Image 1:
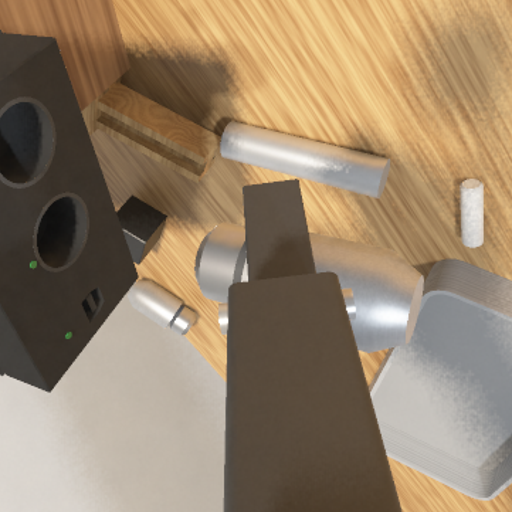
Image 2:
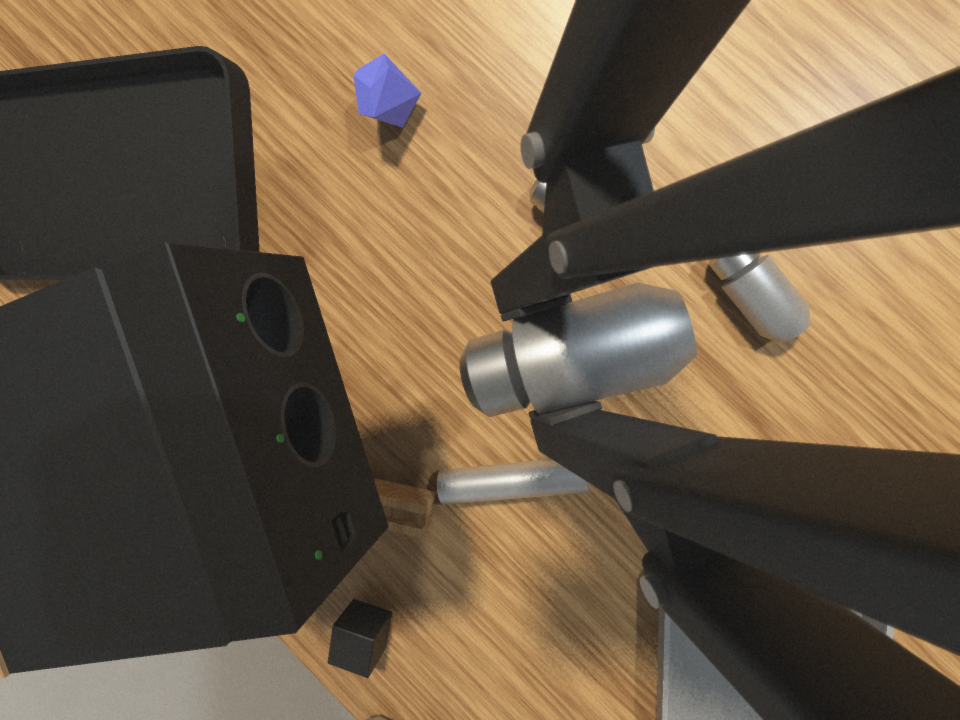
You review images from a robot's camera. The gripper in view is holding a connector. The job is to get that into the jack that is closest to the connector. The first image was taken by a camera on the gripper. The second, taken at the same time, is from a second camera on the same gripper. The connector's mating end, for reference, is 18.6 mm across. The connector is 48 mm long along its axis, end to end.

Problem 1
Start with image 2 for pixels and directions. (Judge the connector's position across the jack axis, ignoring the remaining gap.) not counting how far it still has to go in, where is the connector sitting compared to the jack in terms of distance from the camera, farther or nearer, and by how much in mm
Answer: farther, 3.5 mm
